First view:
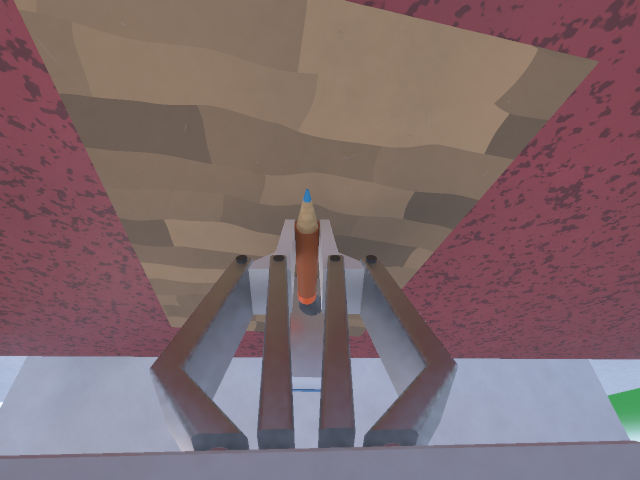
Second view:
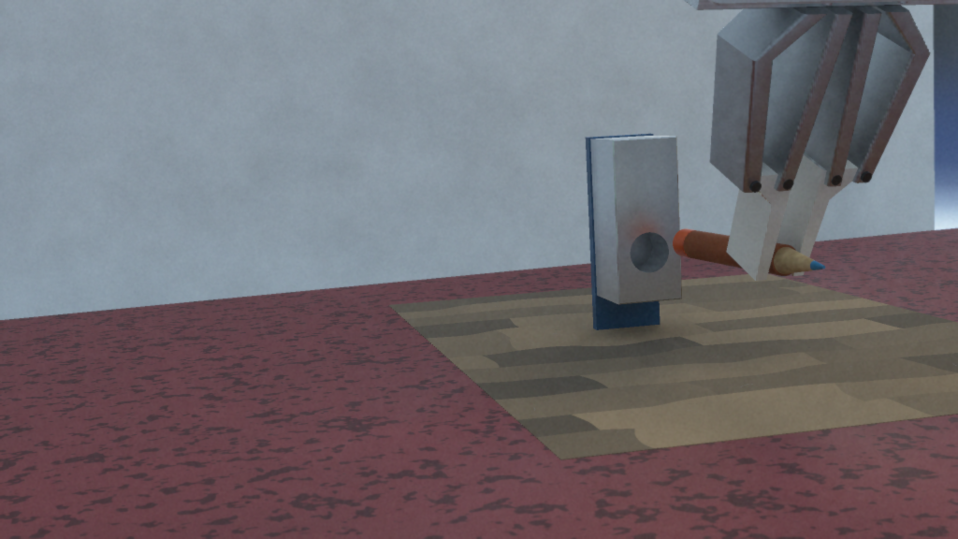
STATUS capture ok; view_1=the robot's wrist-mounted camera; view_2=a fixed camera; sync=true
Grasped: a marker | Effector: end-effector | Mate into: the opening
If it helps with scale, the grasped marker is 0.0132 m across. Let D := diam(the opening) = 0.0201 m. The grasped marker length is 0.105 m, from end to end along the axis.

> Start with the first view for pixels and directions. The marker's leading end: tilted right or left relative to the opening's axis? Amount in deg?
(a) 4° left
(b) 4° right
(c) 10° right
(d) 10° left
c
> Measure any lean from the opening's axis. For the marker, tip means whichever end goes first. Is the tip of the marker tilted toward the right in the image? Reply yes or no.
yes
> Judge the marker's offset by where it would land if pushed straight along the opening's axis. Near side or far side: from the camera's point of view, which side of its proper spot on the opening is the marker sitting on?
Near side
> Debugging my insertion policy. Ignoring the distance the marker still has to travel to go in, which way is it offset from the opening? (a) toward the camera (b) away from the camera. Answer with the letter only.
a
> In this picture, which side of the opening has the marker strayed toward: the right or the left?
It has strayed toward the left.
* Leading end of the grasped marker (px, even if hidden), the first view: (306, 296)
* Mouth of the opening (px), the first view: (311, 304)
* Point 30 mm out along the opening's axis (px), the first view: (318, 286)
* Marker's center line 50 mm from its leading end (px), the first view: (307, 257)
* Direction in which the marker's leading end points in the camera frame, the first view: [-0.03, 0.61, 0.79]
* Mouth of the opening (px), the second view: (649, 252)
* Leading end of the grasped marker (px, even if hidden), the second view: (683, 242)
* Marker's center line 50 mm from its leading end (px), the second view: (744, 253)
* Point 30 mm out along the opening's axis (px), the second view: (671, 258)
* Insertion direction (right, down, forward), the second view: [-0.21, -0.11, 0.97]
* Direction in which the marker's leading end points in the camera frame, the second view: [-0.38, -0.11, 0.92]
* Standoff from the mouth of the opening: 26 mm
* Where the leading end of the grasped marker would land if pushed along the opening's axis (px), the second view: (664, 237)
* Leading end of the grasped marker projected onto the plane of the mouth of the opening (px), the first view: (301, 311)
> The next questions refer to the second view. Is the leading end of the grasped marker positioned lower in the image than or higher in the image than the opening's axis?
Higher
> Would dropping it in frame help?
Yes
